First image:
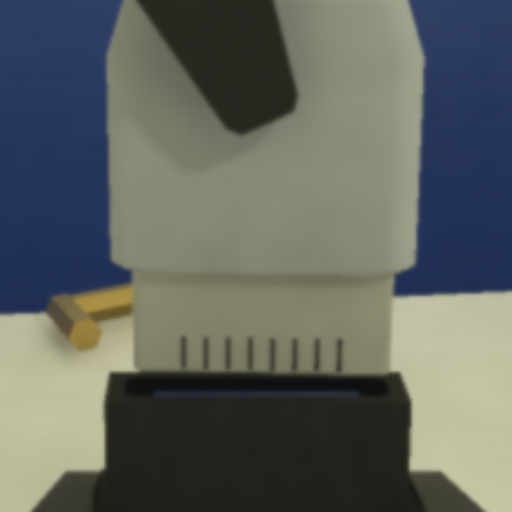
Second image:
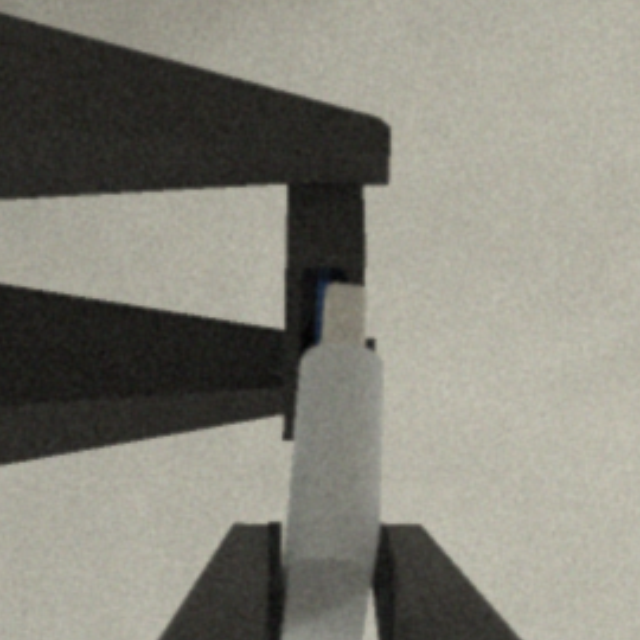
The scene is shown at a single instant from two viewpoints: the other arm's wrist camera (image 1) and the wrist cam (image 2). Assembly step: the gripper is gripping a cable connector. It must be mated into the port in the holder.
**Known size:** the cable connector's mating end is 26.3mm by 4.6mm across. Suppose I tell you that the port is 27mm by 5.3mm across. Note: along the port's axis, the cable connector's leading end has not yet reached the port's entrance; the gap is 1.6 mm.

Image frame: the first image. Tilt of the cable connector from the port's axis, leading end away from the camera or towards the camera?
away
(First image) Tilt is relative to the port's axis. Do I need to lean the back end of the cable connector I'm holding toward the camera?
No.
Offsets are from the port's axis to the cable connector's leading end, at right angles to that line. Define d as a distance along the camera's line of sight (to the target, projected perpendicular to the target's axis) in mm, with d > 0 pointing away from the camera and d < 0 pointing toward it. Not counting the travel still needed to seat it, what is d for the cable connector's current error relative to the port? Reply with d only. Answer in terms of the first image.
1.9
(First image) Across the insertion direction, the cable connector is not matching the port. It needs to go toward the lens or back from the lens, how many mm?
Toward the lens, 1.9 mm.
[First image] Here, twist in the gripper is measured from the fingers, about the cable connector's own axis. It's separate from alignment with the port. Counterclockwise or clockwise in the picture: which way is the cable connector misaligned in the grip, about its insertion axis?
clockwise
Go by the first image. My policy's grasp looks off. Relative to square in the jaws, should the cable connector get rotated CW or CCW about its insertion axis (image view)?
CCW
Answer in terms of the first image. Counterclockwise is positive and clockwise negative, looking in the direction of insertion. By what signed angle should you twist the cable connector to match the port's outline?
+3°
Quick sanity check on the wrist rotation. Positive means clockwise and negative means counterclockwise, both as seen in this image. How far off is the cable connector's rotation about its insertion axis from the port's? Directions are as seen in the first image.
3°
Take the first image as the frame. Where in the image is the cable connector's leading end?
(261, 365)
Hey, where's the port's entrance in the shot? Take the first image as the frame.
(256, 386)
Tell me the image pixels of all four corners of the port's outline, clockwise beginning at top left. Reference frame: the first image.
(125, 377), (385, 377), (391, 395), (122, 395)
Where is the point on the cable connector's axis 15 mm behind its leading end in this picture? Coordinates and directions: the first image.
(262, 227)
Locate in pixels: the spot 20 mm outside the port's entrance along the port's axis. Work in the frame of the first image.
(258, 196)
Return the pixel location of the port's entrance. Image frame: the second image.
(322, 353)
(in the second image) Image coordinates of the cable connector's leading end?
(338, 366)
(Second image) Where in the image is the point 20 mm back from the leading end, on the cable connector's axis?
(330, 498)
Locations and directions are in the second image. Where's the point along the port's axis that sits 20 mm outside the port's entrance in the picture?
(322, 483)
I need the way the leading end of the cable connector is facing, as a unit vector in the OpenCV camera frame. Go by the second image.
[0.07, -0.66, 0.74]
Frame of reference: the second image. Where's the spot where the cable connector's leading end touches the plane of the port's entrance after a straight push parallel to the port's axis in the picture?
(337, 357)
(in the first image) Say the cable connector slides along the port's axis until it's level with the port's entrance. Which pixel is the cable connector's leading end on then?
(261, 380)
